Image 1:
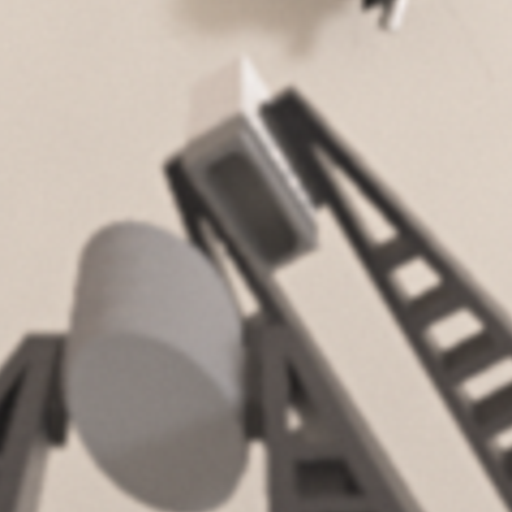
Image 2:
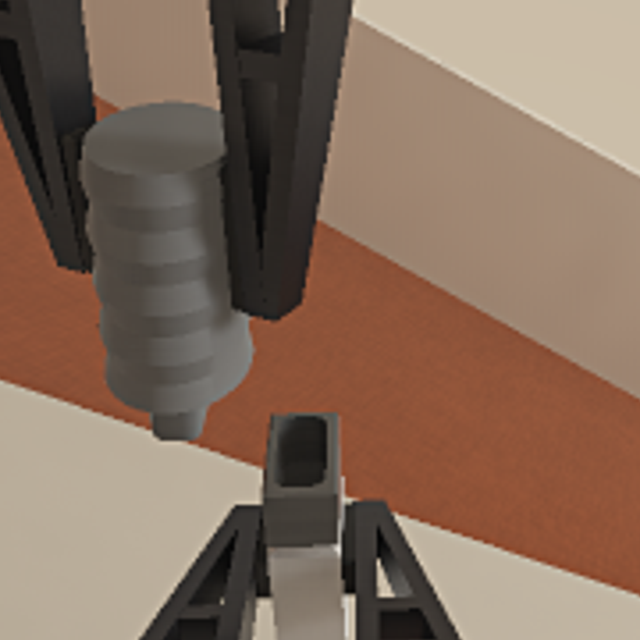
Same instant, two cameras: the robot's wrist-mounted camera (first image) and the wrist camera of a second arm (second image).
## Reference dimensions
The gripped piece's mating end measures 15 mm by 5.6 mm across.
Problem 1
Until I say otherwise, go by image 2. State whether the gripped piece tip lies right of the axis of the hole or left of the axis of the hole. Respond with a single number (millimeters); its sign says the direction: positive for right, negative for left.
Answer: -13
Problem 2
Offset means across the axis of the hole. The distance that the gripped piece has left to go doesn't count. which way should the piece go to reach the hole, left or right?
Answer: right
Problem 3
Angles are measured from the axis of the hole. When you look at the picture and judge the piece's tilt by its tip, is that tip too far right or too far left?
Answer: The tip is too far left.
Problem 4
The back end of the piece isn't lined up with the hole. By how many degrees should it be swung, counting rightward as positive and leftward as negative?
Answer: -3°
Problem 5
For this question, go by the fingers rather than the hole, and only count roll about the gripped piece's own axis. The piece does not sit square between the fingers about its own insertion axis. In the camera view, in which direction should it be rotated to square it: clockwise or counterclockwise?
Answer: Clockwise
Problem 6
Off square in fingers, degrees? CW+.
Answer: -28°
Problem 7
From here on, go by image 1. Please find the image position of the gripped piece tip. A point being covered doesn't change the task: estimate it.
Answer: x=160, y=286
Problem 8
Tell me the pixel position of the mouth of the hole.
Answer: x=252, y=208
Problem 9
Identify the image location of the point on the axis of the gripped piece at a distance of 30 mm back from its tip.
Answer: x=158, y=415
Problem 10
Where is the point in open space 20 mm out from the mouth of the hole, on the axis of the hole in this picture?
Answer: x=253, y=282
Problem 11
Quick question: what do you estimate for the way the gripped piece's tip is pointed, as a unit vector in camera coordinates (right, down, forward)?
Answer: [-0.12, -0.40, 0.91]
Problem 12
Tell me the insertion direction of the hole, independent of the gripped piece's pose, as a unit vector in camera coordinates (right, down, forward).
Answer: [-0.07, -0.43, 0.90]
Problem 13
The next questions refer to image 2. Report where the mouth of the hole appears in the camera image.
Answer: x=301, y=450
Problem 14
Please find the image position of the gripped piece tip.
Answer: x=184, y=407
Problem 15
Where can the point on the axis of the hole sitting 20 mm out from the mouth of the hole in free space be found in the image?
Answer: x=289, y=300
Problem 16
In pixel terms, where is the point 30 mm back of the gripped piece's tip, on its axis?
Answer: x=164, y=157
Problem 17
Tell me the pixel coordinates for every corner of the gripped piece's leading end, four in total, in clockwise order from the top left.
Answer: x=171, y=376, x=215, y=378, x=199, y=441, x=150, y=440
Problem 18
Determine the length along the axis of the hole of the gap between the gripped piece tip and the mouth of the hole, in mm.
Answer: 7 mm
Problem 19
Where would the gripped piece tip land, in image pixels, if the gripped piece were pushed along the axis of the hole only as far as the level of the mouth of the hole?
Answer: x=191, y=455
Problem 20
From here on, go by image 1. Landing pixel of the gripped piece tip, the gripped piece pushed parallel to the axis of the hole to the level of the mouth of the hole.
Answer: x=163, y=262
